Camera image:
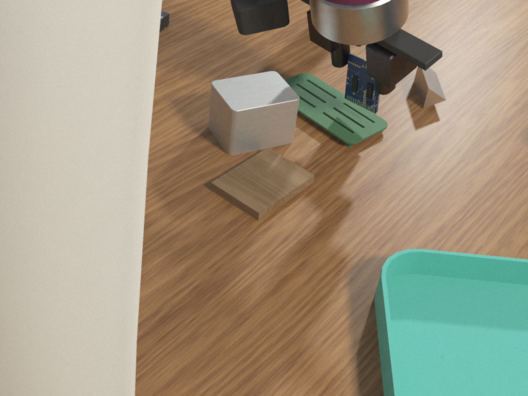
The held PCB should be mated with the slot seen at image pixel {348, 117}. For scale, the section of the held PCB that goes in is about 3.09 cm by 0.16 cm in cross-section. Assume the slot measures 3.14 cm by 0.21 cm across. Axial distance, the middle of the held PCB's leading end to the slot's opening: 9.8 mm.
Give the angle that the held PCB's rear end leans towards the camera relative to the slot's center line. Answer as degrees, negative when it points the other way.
-3
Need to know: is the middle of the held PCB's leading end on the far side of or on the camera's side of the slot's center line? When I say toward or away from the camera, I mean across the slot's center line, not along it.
Far side
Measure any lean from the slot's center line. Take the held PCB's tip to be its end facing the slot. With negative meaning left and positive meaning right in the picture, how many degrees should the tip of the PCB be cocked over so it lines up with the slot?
-5°
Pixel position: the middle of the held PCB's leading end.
[360, 105]
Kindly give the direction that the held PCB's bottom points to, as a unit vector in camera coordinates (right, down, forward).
[-0.03, 0.82, 0.58]
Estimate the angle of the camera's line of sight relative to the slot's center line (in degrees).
57°
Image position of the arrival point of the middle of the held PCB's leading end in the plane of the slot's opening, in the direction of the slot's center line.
[358, 116]
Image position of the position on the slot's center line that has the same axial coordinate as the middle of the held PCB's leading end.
[350, 106]
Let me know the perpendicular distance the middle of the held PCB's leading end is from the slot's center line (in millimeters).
8 mm
